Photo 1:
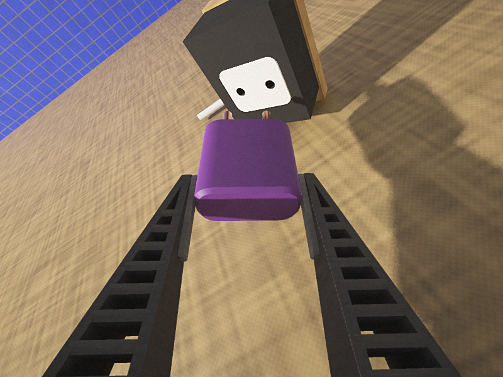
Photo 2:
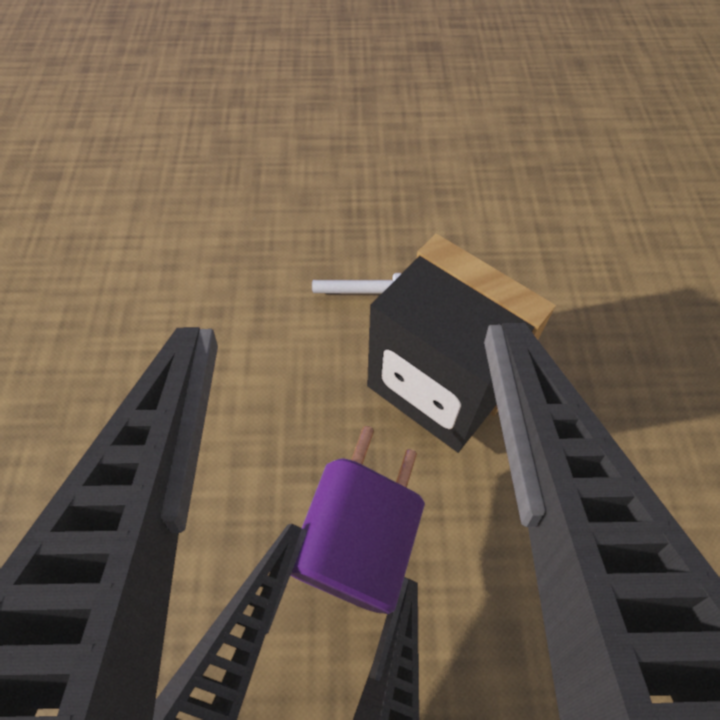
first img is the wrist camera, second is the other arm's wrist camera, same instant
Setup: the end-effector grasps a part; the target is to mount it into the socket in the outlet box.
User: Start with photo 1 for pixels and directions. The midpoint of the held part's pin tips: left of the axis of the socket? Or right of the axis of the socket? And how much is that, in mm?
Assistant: 1.6 mm right
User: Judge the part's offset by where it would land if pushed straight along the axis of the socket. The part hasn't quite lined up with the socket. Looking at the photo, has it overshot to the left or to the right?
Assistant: It has overshot to the right.
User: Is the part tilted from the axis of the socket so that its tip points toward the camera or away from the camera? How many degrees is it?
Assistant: 16° away
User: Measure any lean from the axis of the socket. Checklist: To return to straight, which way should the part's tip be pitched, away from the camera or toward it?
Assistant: The tip should be pitched 16° toward the camera.
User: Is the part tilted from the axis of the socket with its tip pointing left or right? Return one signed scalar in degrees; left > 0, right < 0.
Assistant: +14
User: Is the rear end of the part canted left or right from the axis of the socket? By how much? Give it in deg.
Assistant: 14° right
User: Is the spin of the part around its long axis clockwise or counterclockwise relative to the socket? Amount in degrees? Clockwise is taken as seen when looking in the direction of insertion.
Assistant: 26° clockwise
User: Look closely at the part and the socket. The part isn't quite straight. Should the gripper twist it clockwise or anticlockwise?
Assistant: anticlockwise
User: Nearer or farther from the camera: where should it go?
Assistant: farther
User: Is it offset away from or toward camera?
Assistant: Toward
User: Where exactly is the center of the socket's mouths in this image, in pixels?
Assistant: [254, 88]
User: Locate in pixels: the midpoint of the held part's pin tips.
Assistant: [247, 114]
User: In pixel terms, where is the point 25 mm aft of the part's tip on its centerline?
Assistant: [247, 148]
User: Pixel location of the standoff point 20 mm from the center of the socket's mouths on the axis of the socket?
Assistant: [243, 113]
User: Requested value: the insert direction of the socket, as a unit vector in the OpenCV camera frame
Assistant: [0.30, -0.84, 0.46]
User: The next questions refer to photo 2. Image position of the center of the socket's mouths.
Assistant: [418, 390]
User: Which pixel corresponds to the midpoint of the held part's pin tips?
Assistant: [390, 439]
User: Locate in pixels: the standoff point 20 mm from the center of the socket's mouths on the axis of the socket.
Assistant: [386, 427]
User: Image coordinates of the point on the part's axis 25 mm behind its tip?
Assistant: [369, 503]
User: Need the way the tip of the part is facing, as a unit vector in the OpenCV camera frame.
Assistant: [0.32, -0.81, 0.49]
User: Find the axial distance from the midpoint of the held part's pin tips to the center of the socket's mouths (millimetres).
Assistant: 23.8
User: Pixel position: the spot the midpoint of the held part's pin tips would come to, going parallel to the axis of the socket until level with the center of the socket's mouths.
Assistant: [428, 395]
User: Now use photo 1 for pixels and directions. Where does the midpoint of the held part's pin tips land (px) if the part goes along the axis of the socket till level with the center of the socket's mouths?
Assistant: [260, 83]
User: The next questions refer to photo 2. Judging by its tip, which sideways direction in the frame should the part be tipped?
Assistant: Right
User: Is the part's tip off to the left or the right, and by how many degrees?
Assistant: The left, 20°
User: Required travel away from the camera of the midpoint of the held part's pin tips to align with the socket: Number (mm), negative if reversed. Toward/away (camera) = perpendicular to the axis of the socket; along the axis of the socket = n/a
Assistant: +3.1
